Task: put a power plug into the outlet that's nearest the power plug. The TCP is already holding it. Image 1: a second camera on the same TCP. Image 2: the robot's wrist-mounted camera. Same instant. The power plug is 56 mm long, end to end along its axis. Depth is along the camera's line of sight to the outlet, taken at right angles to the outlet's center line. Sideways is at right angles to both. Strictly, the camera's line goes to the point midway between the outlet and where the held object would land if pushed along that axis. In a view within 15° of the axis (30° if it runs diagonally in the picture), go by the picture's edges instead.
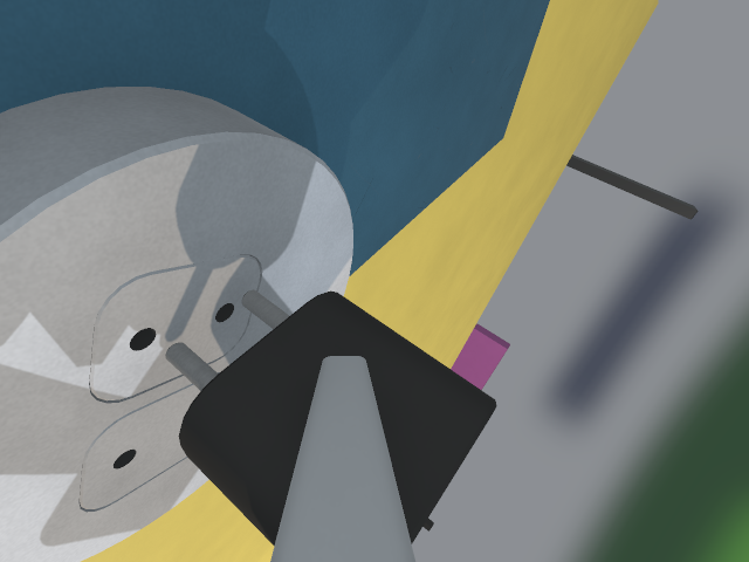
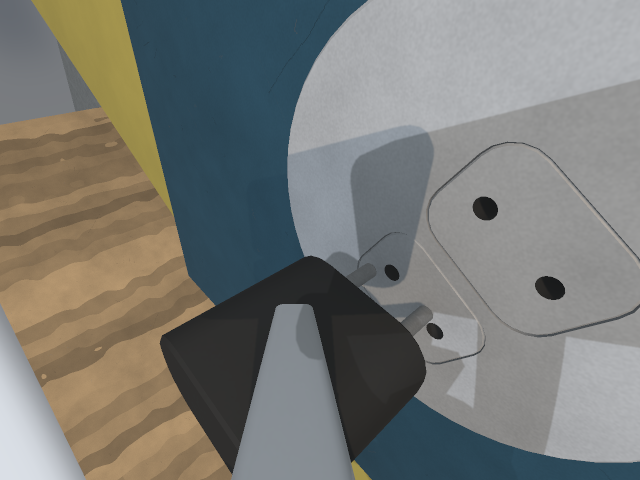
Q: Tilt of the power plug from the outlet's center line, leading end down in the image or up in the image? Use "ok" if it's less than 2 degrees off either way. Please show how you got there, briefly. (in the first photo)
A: Leading end at [213, 321]
50 mm back along its center line: [404, 479]
If it were straight, that would be at [404, 479]
The difference has a component of 0.0 px down in the image
At about 6.11 px/mm, that's 0.0 / 6.11 = 0.0 mm
Its tail end leans asin(0.0 / 50) = 0° that way
So: ok
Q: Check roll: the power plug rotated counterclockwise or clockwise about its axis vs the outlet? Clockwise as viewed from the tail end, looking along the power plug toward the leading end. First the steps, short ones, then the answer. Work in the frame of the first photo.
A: Across its leading end, its midline runs from [164, 356] to [255, 291]
Matched to the outlet, that would run from [162, 338] to [253, 308]
So it's rolled about 25° counterclockwise
So: counterclockwise
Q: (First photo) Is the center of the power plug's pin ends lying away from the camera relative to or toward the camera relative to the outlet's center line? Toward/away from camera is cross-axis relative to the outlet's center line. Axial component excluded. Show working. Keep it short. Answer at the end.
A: The first photo: leading end at [213, 321], outlet at [187, 324]
The second photo: leading end at [397, 289], outlet at [412, 301]
Let g be the gap along the axis, d the offset away from the first photo's camera, and s the offset downward in the first photo
s ≈ -3.7 mm
In the first photo it looks 3.2 mm out along the axis: 0.81 g + 0.59 d + 0.01 s = 3.2
In the second photo it looks 0.9 mm out along the axis: 0.76 g - 0.53 d - 0.38 s = 0.9
Solving: g = 1.6 mm, d = 3.3 mm
So: away
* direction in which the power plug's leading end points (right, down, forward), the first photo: [-0.79, -0.51, 0.35]
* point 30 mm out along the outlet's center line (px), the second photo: [334, 366]
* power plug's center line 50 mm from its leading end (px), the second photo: [240, 409]
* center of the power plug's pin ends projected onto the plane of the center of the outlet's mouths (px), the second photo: [401, 286]
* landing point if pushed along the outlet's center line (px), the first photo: [208, 317]
